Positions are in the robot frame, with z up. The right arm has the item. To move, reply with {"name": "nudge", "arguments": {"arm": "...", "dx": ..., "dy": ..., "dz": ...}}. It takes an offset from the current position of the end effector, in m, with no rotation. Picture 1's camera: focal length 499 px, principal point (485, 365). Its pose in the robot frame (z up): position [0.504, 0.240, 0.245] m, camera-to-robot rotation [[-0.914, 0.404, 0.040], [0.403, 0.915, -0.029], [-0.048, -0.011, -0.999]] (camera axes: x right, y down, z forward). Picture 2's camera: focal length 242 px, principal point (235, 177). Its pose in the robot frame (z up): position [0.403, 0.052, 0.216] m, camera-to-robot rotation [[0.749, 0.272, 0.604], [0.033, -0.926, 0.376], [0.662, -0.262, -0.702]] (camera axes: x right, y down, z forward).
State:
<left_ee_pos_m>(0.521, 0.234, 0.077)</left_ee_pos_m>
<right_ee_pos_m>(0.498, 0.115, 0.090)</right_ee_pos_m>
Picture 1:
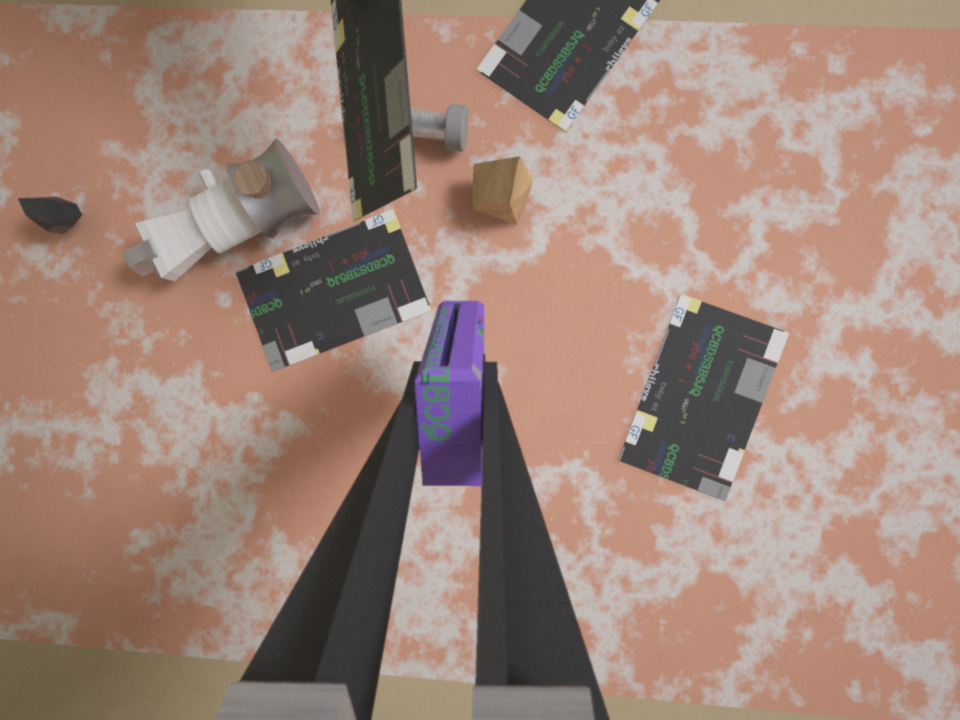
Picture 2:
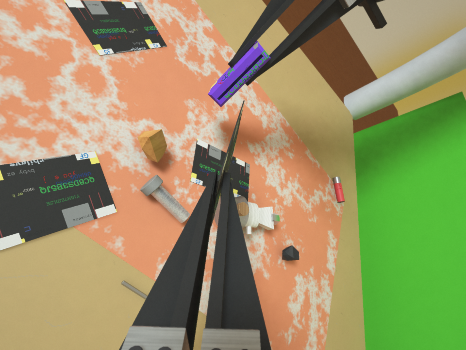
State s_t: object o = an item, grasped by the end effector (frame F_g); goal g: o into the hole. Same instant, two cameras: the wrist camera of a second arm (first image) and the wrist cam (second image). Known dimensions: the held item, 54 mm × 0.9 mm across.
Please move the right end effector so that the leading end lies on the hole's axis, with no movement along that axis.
{"name": "nudge", "arguments": {"arm": "right", "dx": -0.019, "dy": 0.020, "dz": 0.020}}
